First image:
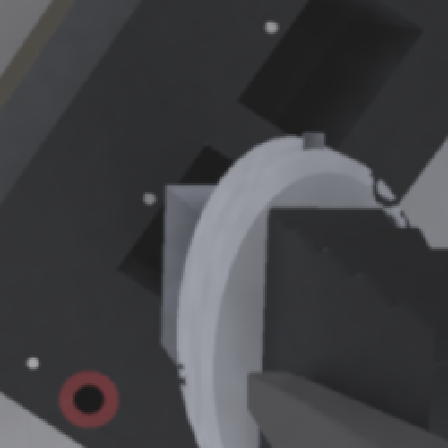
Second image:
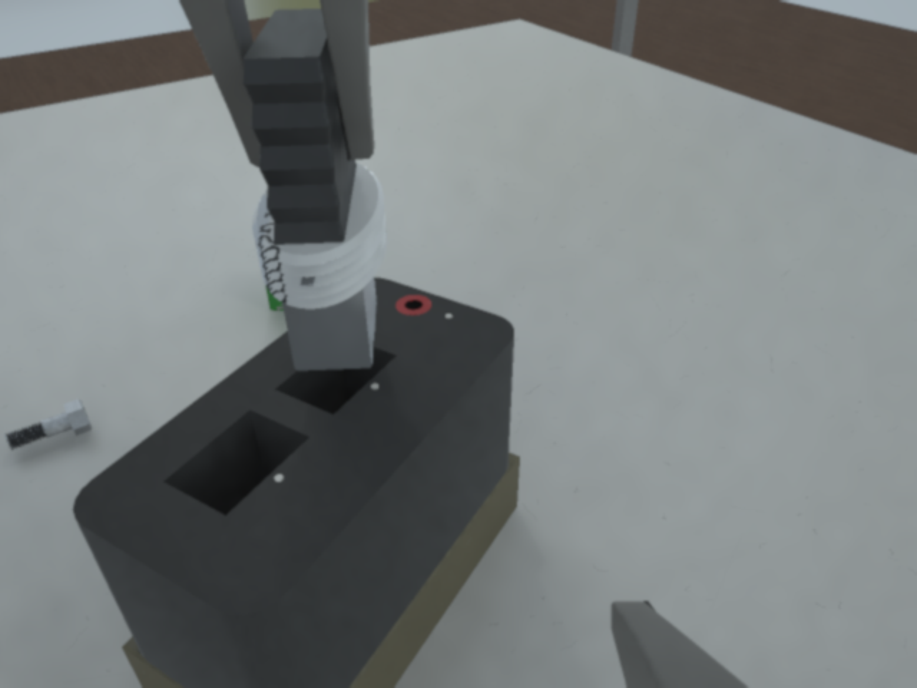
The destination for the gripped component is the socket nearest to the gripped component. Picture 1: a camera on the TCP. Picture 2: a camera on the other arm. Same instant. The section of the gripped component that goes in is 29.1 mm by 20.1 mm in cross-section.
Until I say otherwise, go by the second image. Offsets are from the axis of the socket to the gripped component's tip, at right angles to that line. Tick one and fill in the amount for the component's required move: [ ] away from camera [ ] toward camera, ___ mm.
Toward camera, 1.5 mm
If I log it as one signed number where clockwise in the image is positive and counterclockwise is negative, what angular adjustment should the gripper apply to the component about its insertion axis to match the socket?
33.3°
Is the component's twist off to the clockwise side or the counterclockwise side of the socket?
counterclockwise
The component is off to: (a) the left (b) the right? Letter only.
b
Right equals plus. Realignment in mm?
-1.5 mm
